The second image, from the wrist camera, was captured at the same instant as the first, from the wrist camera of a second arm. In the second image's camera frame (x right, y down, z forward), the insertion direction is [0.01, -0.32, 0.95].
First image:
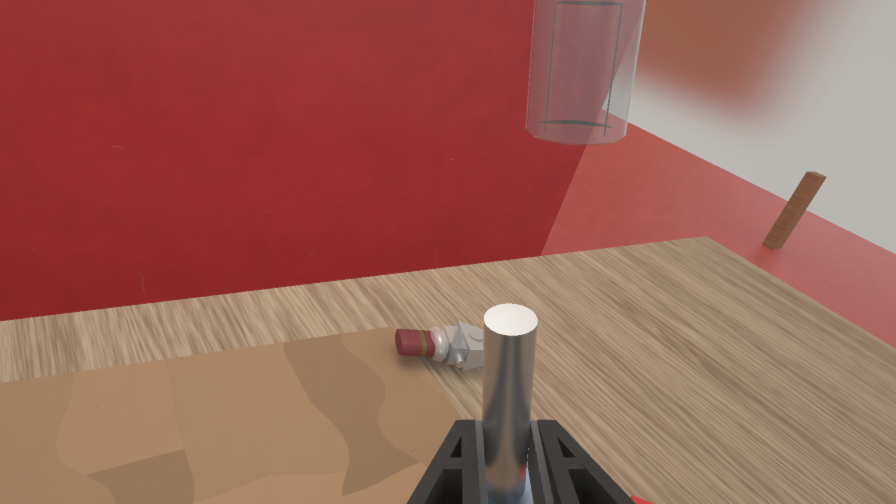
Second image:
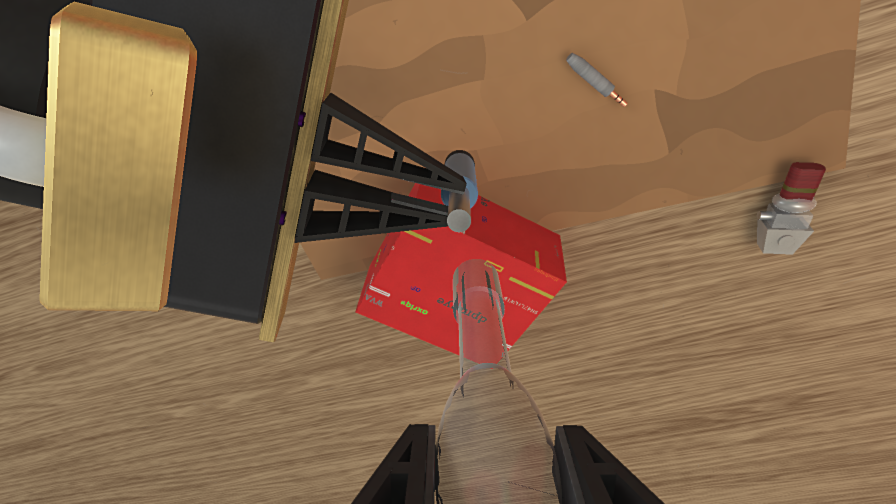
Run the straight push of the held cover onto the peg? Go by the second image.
Not yet. Move the held cover 5 mm to the left and 10 mm toward the viewer. Then guide it straight on.
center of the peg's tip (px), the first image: (510, 318)
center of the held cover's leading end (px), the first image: (574, 131)
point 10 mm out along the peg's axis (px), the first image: (513, 259)
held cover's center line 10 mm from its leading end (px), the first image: (583, 54)
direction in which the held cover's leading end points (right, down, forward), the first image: [-0.01, 0.89, 0.46]
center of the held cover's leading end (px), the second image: (475, 279)
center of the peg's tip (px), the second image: (459, 220)
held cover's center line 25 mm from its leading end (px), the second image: (480, 321)
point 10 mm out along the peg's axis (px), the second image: (458, 230)
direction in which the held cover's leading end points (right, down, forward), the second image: [-0.01, -0.35, 0.94]
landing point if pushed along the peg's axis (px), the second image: (473, 250)
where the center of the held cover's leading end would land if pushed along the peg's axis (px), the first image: (559, 290)
